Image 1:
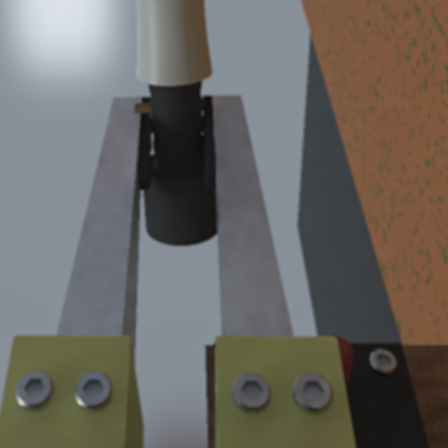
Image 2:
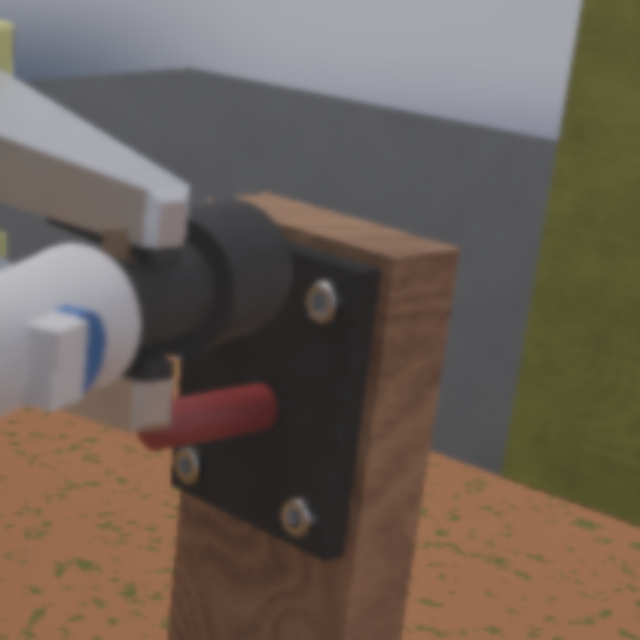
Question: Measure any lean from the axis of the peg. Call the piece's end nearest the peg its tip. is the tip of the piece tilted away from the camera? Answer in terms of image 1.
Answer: no

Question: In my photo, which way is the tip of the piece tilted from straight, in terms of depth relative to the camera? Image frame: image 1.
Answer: Toward the camera

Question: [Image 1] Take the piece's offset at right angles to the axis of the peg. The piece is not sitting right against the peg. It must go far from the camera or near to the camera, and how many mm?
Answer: Near to the camera, by 21 mm.

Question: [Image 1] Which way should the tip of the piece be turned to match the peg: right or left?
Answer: Left

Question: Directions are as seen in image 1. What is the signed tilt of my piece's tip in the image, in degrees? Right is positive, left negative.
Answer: 3.5°

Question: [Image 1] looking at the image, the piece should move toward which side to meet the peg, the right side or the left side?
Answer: the right side
